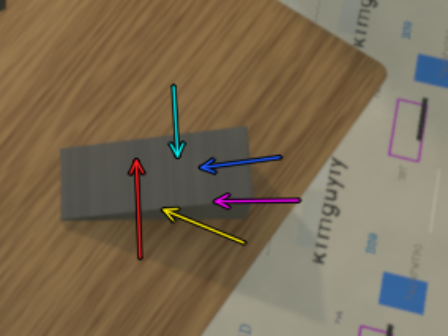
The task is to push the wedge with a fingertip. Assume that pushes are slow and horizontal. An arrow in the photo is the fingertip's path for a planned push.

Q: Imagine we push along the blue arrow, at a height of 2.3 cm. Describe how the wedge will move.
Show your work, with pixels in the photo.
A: The push goes from [280, 157] to [201, 167].
In the photo, it goes mostly left.
The center of mass is at [178, 176]. Projected to the push's height, it's at [180, 169].
The push's line passes through the center of mass.
Pushing left, through the center of mass, slides it with almost no turn.
Answer: It slides along with almost no turn.
